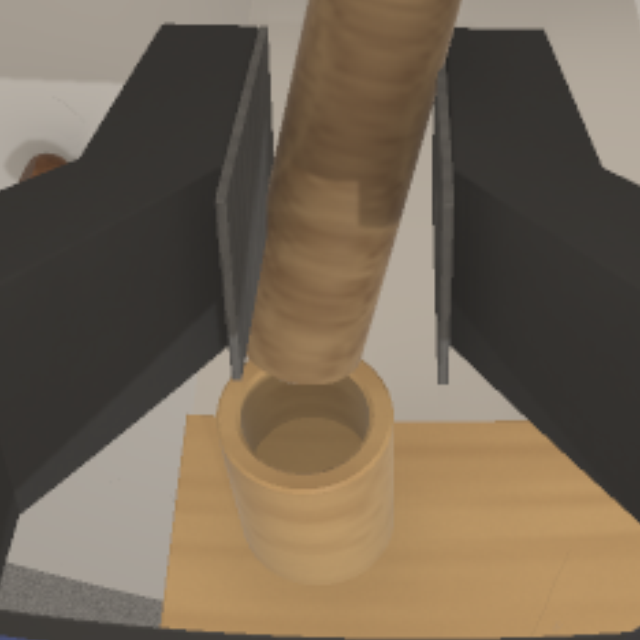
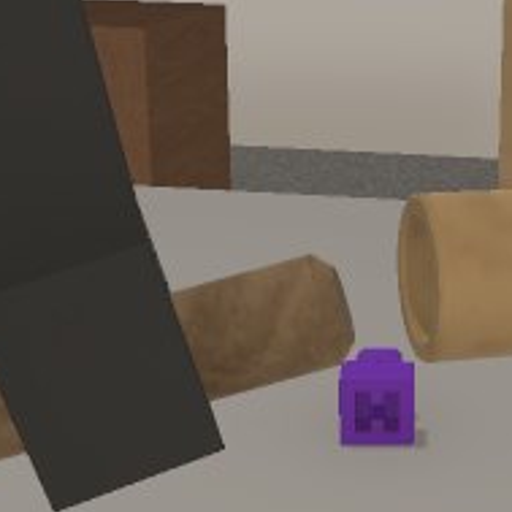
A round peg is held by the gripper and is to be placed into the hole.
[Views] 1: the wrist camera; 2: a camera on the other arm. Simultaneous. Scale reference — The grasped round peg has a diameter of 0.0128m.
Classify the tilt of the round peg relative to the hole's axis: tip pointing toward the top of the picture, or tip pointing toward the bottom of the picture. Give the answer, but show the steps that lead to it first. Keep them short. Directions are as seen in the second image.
Tip at [343, 304]
10 mm back along its center line: [256, 328]
If it were straight, that would be at [252, 310]
The difference has a component of 18.5 px toward the bottom of the picture
At about 9.13 px/mm, that's 18.5 / 9.13 = 2.0 mm
Its back end leans asin(2.0 / 10) = 12° that way, so its tip points toward the top of the picture
So: Up
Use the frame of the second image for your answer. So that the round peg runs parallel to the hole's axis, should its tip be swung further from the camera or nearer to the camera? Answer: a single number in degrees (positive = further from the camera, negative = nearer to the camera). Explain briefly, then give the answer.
If it were straight, the round peg would be seen about 79° from end-on
It's seen about 96° from end-on
Its back end leans 96 - 79 = 17° further from the camera, so its tip points nearer to the camera
So: 17
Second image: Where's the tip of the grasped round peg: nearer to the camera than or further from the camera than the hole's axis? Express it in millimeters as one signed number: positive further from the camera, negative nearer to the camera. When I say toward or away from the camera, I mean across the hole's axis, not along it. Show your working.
The second image: tip at [343, 304], hole at [417, 278]
The first image: tip at [297, 355], hole at [304, 413]
Let g be the gap along the axis, d the offset away from the second image's camera, and s the offset downward in the second image
s ≈ 2.3 mm
In the second image it looks 8.3 mm out along the axis: 0.97 g + 0.25 d = 8.3
In the first image it looks 0.0 mm across the axis (right is positive): 0.99 d - 0.14 s = 0.0
Solving: g = 8.5 mm, d = 0.3 mm
So: 0.3
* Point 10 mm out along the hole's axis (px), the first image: [298, 366]
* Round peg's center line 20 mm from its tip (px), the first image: [335, 201]
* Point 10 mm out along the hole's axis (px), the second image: [329, 284]
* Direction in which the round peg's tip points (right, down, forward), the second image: [0.96, -0.27, 0.02]
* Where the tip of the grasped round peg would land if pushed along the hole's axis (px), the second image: [417, 299]
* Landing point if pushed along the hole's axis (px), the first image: [302, 395]
